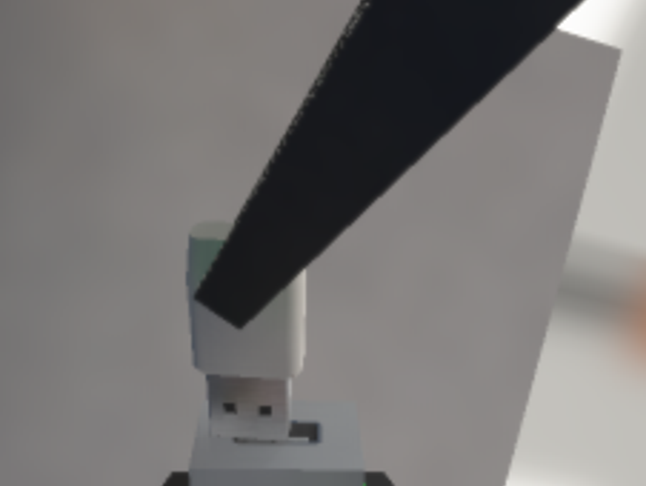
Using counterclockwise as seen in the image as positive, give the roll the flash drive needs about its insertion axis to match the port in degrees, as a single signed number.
6

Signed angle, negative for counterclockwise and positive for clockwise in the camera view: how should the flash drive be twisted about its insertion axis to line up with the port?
-6°

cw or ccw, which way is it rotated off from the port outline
cw

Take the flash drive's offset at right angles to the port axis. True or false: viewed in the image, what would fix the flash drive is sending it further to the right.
True
